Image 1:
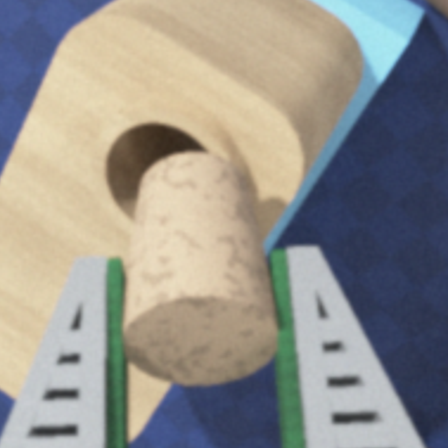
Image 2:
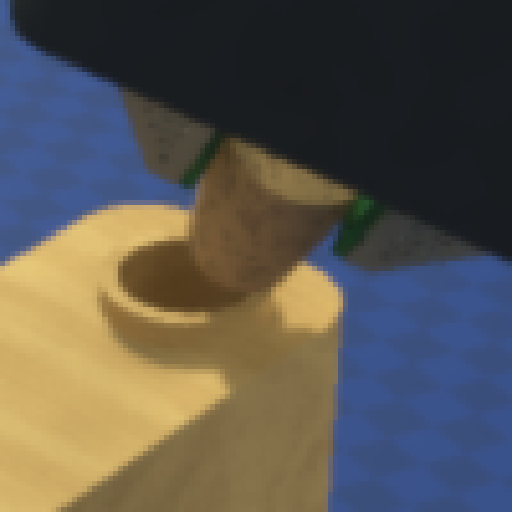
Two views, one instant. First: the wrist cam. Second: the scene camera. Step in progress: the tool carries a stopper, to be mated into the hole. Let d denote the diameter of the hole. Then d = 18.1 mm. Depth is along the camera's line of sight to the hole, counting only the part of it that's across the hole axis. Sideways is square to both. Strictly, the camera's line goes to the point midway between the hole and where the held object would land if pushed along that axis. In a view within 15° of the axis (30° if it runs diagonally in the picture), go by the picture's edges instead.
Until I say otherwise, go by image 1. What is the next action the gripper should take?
Swing the stopper's back end 29.4° to the left and 5.7° nearer to the camera, pivoting on its leading end. Shift the stopper 4.2 mm to the left and 5.4 mm further from the camera. Then guide it straight in.
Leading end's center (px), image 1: [193, 190]
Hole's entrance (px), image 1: [162, 180]
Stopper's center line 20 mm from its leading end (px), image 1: [199, 310]
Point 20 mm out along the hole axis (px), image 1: [105, 246]
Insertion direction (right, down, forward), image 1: [0.35, -0.39, 0.85]
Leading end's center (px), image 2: [241, 241]
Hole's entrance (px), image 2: [186, 275]
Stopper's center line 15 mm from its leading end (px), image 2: [278, 180]
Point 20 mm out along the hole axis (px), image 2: [191, 140]
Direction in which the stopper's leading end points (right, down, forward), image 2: [-0.20, 0.49, 0.85]
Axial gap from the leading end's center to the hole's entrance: 5.0 mm
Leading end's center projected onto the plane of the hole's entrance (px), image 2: [240, 274]
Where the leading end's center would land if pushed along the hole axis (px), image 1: [205, 175]
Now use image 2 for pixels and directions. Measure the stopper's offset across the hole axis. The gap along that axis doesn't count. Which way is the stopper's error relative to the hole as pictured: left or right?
Right
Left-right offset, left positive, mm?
-6.8 mm
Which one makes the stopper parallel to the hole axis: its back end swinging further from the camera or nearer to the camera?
Further
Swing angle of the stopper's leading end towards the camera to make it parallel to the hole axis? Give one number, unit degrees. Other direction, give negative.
+25.6
